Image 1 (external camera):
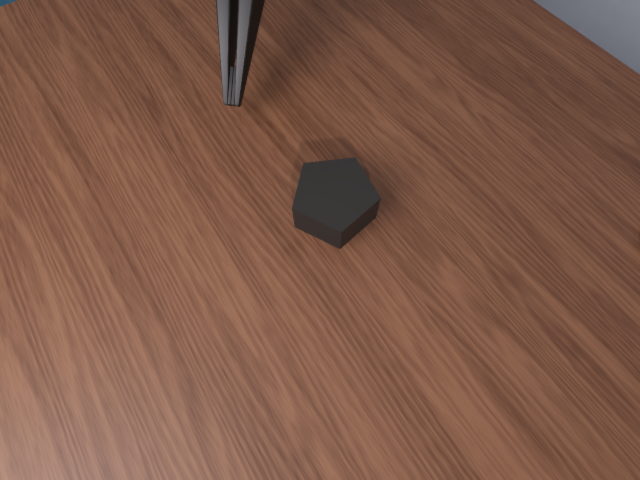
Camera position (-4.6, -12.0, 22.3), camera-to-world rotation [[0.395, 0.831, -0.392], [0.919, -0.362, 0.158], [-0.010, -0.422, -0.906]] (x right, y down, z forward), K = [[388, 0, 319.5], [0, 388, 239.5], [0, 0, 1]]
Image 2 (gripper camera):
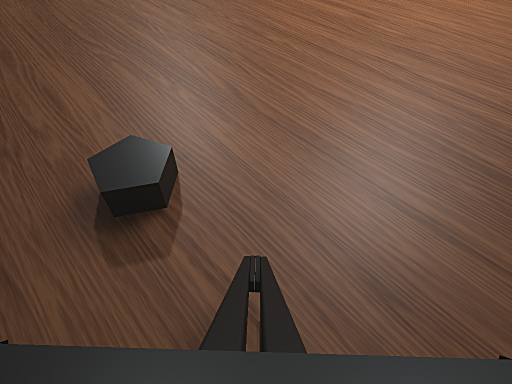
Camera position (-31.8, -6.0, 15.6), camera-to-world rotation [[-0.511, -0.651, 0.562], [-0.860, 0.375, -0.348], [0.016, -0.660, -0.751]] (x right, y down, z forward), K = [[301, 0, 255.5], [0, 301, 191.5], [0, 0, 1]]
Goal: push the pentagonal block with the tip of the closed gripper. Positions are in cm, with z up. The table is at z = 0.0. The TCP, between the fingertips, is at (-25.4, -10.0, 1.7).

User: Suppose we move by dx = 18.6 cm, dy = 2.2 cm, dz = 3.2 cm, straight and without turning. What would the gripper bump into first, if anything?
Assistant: Nothing

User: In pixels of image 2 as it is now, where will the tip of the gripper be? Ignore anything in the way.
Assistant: (105, 60)
